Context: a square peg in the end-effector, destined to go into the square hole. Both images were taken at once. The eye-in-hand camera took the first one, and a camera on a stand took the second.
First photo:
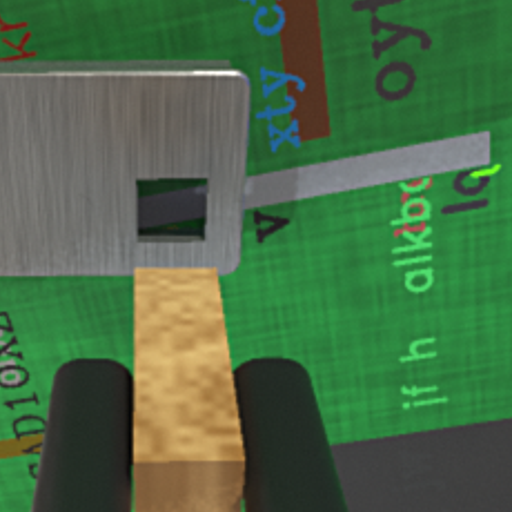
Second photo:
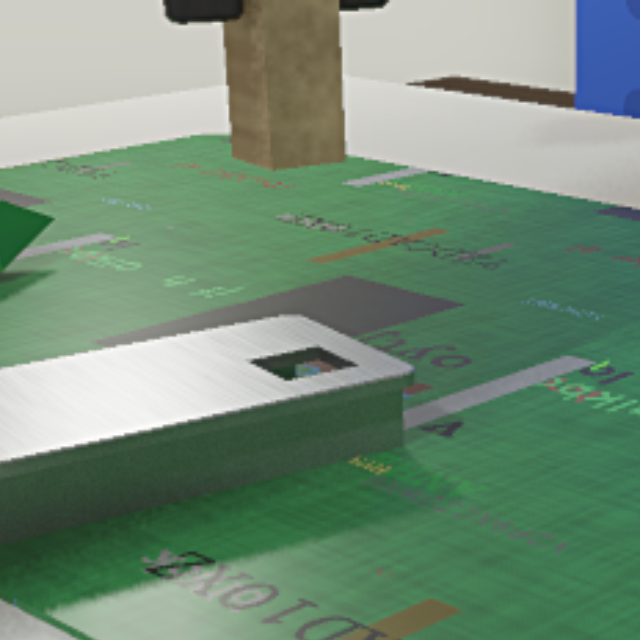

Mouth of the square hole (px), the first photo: (171, 211)
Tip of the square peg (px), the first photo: (175, 302)
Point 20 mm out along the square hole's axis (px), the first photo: (173, 255)
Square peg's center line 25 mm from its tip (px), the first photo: (180, 384)
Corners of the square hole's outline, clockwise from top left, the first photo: (136, 178), (208, 178), (205, 242), (136, 242)
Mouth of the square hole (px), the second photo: (302, 363)
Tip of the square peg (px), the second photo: (289, 159)
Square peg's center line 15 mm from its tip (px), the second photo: (283, 70)
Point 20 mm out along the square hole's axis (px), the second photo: (295, 256)
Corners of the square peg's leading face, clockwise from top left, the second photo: (232, 157), (305, 148), (346, 161), (272, 170)
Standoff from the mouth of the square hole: 37.2 mm
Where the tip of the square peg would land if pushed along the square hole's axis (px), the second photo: (303, 363)
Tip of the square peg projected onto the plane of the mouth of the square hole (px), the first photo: (170, 212)
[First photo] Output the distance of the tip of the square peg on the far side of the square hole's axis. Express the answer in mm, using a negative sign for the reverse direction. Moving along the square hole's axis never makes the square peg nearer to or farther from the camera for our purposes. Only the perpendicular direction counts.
0.4
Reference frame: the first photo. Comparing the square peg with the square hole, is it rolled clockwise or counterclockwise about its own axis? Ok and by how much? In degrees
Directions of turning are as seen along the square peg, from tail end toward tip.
0 degrees
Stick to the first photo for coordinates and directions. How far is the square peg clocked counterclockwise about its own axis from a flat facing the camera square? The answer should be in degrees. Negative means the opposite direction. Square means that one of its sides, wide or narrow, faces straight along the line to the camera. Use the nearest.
-4
